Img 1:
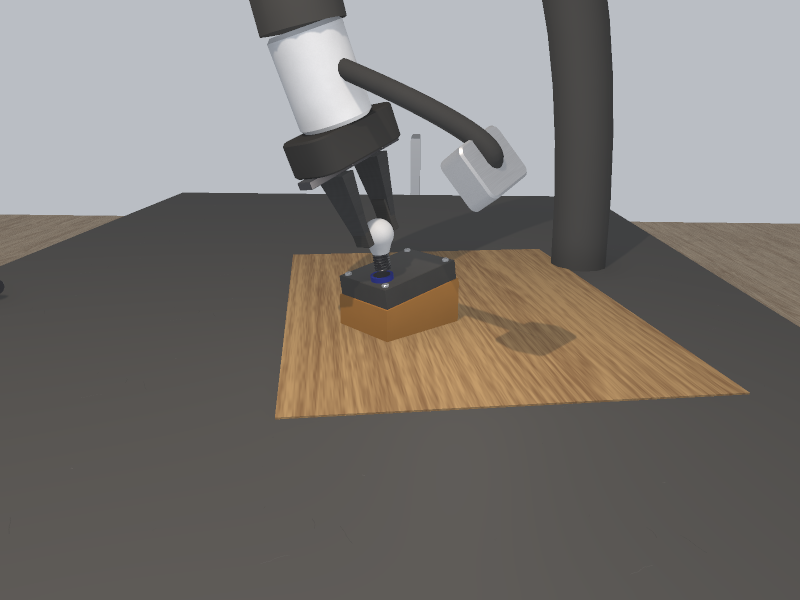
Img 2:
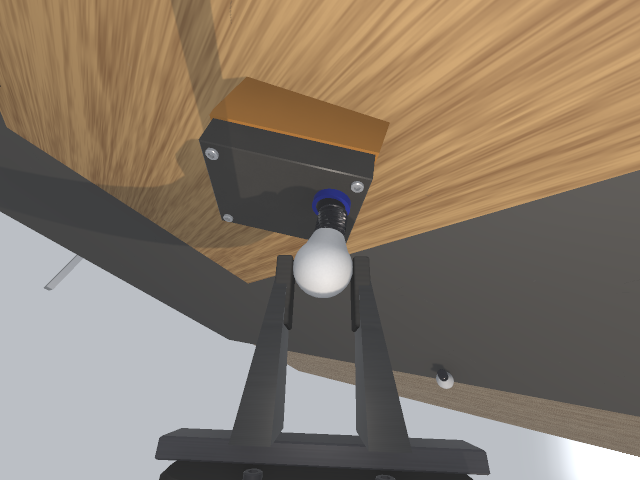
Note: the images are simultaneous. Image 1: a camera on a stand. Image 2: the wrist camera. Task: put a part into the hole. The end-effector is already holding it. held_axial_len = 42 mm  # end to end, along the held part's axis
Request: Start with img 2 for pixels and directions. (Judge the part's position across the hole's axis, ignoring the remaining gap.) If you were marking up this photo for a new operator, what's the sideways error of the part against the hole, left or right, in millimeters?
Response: Right, 1.8 mm

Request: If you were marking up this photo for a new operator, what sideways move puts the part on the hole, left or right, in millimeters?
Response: Left, 1.8 mm

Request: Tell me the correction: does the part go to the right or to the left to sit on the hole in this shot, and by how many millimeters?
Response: To the left, 1.8 millimeters

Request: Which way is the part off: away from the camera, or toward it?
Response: toward
